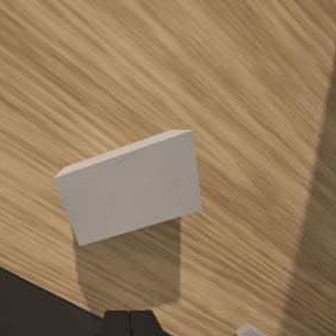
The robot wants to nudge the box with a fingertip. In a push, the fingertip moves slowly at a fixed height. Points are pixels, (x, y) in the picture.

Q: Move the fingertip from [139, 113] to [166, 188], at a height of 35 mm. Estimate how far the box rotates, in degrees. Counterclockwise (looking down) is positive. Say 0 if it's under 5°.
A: -41

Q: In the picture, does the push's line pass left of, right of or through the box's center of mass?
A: Right of it
